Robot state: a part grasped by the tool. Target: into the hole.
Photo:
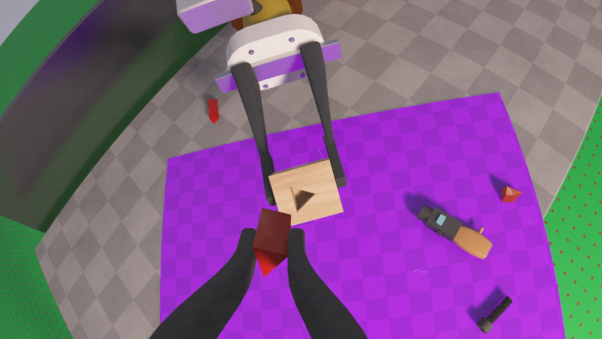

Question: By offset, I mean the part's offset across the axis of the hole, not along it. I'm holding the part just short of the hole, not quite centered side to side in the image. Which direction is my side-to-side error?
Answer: Leftward.
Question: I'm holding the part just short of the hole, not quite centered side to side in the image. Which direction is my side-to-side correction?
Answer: Rightward.
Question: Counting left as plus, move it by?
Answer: -9.7 mm
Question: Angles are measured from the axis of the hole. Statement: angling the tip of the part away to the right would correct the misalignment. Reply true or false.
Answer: true
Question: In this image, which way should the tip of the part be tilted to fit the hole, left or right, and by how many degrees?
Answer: Right, 3.5 degrees
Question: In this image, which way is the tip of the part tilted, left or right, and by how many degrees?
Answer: Left, 3.5 degrees
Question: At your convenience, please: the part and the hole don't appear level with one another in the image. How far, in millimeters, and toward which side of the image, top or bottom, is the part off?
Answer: Toward the bottom, 3.5 mm
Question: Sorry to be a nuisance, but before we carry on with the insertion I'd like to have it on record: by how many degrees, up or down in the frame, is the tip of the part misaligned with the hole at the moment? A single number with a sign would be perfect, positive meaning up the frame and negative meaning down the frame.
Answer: +12.7°
